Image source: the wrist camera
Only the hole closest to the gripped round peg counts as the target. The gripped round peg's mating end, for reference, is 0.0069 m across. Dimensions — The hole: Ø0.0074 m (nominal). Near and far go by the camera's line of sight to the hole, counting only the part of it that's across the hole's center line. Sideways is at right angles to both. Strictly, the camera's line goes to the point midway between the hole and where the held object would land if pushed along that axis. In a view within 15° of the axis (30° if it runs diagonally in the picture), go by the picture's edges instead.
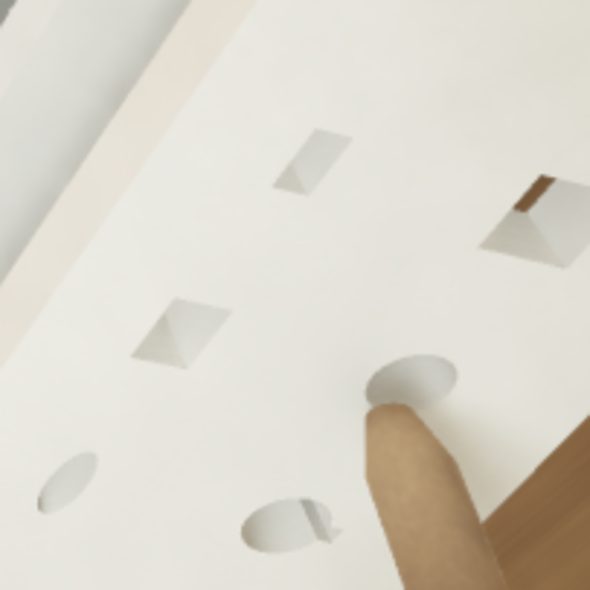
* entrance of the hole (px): [411, 384]
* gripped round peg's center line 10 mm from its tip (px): [442, 554]
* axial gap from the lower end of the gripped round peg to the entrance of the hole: 1.3 mm
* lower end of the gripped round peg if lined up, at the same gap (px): [419, 399]
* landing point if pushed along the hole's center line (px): [381, 400]
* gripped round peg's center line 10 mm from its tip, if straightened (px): [459, 547]

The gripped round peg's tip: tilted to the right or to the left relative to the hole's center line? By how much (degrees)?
8° right

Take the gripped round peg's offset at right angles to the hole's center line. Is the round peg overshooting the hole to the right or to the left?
left
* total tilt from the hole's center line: 8°
